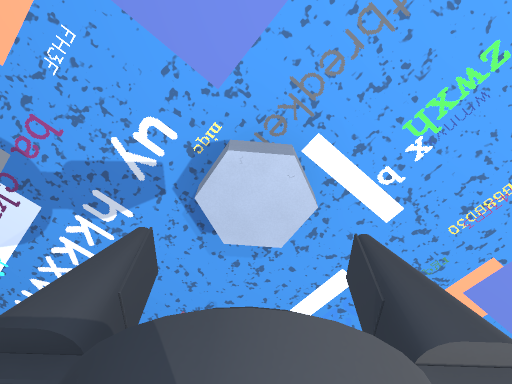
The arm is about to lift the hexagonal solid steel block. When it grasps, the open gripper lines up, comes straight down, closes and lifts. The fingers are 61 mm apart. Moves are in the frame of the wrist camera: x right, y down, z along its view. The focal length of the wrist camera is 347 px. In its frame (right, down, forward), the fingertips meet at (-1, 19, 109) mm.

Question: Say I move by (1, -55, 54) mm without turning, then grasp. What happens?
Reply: The fingers miss it, and close on air.

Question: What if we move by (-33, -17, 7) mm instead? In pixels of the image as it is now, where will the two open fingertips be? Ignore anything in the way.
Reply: (60, 195) and (244, 200)

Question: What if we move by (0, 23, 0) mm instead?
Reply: (155, 322) and (349, 328)
